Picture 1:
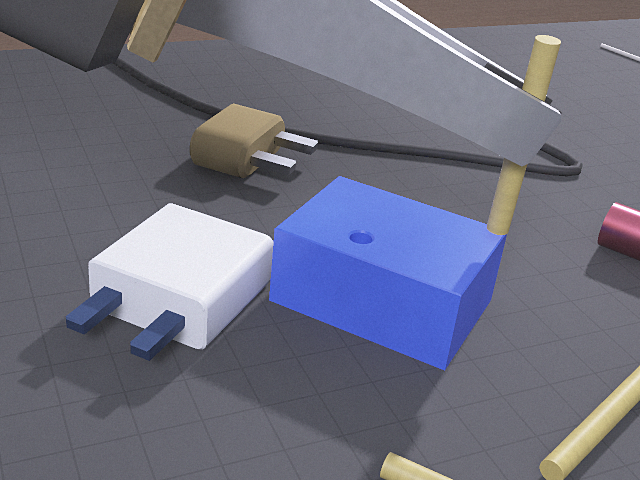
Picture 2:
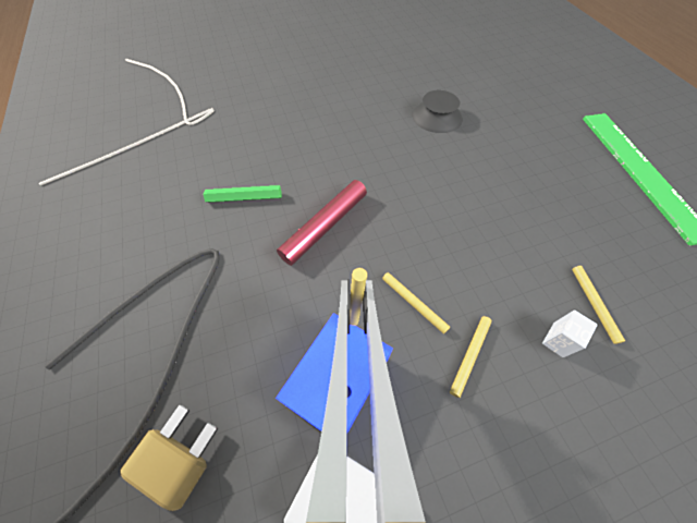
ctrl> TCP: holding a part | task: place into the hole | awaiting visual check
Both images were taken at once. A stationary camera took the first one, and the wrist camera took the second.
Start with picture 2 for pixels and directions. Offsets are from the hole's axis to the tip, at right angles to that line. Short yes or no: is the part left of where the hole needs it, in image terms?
No

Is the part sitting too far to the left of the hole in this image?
No

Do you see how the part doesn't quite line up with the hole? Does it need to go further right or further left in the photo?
It needs to go further left.

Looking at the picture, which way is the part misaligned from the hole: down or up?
Up

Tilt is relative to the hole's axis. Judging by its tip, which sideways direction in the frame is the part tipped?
Left

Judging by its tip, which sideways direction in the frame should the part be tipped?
Right

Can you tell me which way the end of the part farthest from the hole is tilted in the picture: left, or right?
Right
